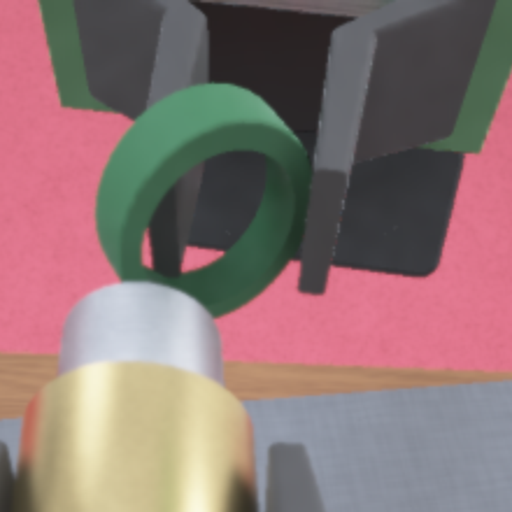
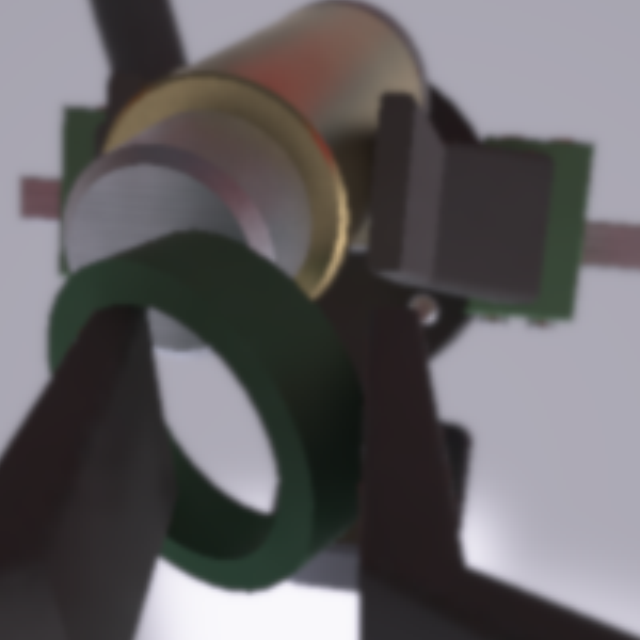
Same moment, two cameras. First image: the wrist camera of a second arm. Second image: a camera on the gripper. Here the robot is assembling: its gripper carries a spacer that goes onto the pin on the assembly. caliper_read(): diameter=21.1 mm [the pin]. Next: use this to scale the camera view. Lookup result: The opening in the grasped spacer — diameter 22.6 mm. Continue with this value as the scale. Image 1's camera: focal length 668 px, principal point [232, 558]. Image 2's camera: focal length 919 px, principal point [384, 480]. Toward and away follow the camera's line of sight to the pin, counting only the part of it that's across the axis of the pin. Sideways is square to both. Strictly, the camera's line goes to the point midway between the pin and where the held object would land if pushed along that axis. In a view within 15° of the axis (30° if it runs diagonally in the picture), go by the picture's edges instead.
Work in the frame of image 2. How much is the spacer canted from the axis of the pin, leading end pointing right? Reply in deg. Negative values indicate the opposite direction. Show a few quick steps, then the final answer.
Leading end at [238, 398]
10 mm back along its center line: [150, 450]
If it were straight, that would be at [197, 461]
The difference has a component of 40.4 px left
At about 13.12 px/mm, that's 40.4 / 13.12 = 3.1 mm
Its rear end leans asin(3.1 / 10) = 18° that way, so its leading end points right
So: +18
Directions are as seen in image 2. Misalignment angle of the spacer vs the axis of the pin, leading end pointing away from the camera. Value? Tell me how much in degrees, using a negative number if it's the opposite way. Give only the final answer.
-17
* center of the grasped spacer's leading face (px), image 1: [220, 236]
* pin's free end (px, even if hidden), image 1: [143, 339]
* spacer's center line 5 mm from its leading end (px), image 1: [204, 213]
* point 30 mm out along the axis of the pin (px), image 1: [146, 196]
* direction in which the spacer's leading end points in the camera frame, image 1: [0.46, 0.80, -0.38]
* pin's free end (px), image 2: [162, 263]
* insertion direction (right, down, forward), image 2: [0.18, -0.55, 0.82]
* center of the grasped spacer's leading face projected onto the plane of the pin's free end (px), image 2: [276, 340]
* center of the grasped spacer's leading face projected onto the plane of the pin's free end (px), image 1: [224, 298]
